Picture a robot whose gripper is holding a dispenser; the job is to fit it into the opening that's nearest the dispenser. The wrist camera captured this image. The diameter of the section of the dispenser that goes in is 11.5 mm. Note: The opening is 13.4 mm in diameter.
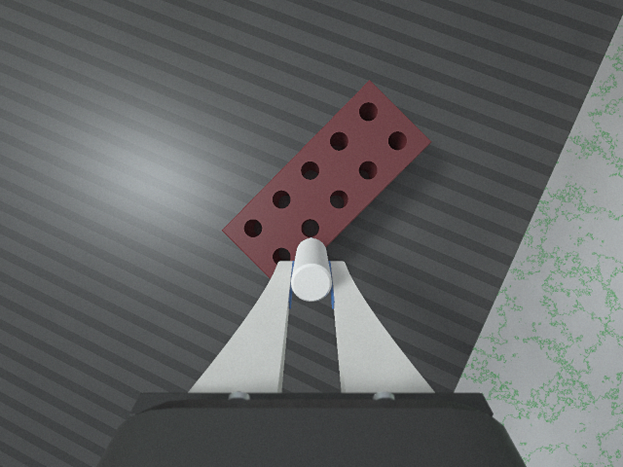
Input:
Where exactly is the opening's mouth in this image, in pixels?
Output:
(310, 228)

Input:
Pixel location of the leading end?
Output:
(311, 238)

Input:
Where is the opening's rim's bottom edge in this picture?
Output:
(310, 237)

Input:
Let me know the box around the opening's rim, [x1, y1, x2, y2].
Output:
[301, 219, 319, 237]

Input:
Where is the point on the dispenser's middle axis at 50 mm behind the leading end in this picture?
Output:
(311, 263)

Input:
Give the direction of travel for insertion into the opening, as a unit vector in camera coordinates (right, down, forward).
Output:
[0.02, -0.02, 1.00]

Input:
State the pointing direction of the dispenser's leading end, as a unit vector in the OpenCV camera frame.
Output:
[0.00, -0.23, 0.97]

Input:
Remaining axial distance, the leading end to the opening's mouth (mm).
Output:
Unclear when looking along the axis: about 0 to 15 mm. A look from the side would help.

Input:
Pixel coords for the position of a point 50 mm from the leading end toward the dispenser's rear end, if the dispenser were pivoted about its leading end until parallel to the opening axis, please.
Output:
(309, 243)

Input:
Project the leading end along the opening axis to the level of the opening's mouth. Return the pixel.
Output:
(311, 238)

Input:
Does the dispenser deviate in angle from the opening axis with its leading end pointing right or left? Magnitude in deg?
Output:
Left, 1°

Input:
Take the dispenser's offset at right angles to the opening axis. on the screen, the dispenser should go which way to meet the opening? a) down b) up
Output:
b

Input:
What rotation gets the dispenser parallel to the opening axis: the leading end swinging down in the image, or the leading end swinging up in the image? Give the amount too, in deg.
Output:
Down, 12°
